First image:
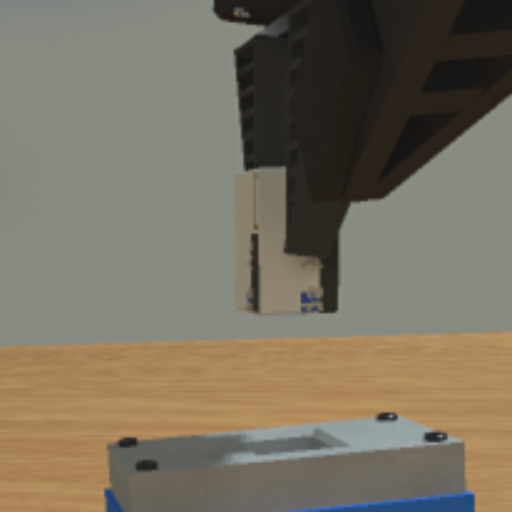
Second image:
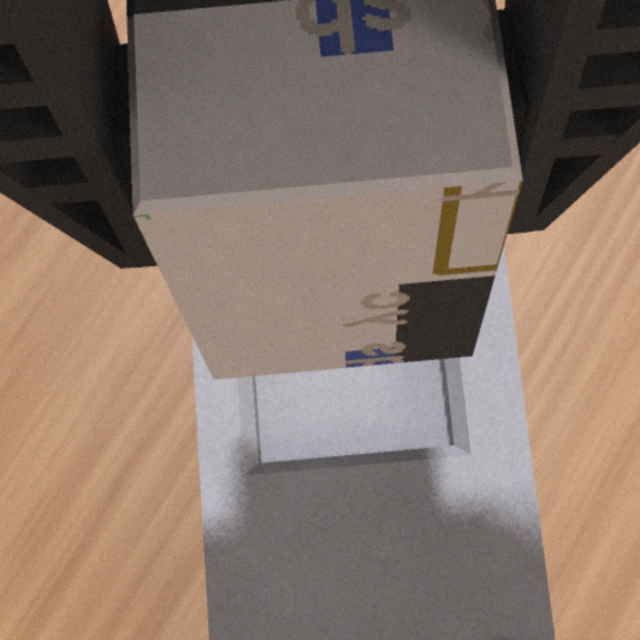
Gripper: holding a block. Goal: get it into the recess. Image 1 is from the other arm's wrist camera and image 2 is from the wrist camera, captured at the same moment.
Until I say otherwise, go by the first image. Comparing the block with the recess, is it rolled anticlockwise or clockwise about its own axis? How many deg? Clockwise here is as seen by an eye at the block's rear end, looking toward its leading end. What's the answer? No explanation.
0°

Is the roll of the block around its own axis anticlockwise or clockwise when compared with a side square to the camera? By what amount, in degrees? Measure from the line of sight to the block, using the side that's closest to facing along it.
anticlockwise, 16°

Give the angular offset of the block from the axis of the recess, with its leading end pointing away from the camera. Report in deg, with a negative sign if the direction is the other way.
-1

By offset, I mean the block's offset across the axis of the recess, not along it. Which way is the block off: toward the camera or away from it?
Away from the camera, 1.0 mm.

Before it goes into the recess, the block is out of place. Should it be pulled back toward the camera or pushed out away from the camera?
Pulled back
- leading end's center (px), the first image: x=284, y=311
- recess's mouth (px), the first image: x=287, y=440
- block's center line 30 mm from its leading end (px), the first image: x=284, y=199
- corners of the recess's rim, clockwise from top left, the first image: x=237, y=436, x=311, y=428, x=342, y=445, x=261, y=453
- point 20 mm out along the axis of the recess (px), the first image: x=284, y=369
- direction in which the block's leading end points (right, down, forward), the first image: [0.03, 0.99, 0.17]
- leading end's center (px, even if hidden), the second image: x=335, y=278
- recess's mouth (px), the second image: x=349, y=376
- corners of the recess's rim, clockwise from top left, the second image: x=246, y=313, x=438, y=295, x=455, y=442, x=256, y=460
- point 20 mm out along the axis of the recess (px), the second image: x=345, y=333
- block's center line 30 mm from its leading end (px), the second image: x=320, y=122
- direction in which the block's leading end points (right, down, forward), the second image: [0.03, 0.26, 0.96]
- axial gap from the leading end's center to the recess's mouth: 35.9 mm
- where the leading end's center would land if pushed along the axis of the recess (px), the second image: x=343, y=369
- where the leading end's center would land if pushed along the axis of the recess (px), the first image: x=291, y=439
